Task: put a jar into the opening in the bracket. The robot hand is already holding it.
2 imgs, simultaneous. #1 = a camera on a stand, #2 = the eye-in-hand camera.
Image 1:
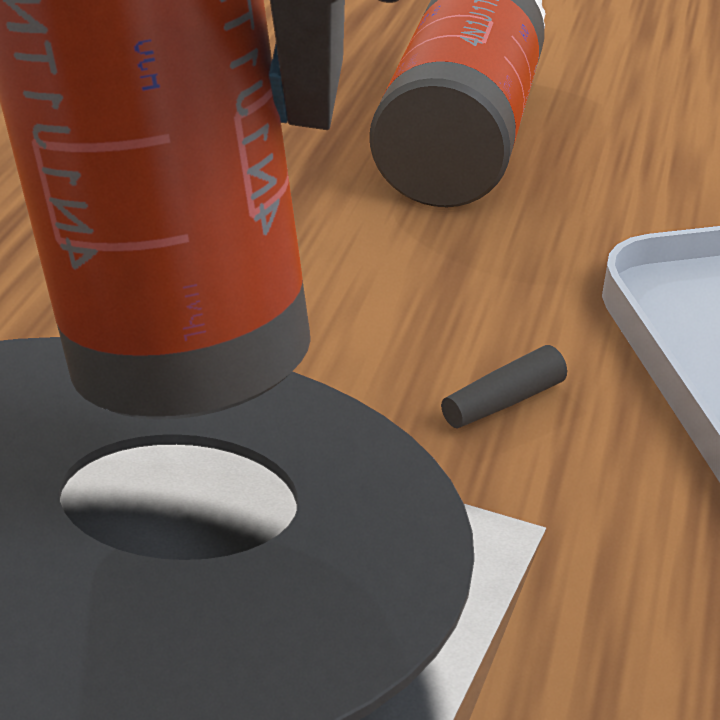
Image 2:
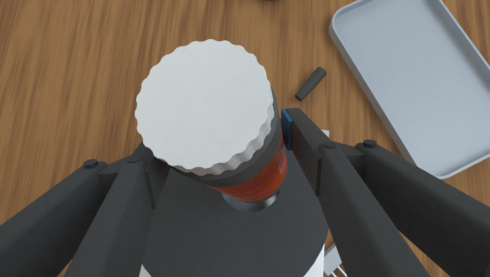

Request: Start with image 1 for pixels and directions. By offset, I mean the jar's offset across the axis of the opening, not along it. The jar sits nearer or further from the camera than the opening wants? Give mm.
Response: Nearer, 1.0 mm.
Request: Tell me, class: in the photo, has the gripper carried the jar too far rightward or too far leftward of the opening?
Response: It has carried it too far rightward.
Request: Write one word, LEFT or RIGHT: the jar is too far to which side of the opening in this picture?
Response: RIGHT
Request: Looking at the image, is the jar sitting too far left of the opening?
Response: No
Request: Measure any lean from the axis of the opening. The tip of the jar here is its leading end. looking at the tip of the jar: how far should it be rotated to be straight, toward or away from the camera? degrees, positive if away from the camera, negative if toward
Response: -4°
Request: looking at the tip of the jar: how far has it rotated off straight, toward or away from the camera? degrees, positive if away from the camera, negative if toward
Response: +4°
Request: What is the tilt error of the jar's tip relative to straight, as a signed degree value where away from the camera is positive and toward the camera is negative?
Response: +4°
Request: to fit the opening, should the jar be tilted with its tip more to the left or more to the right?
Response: left
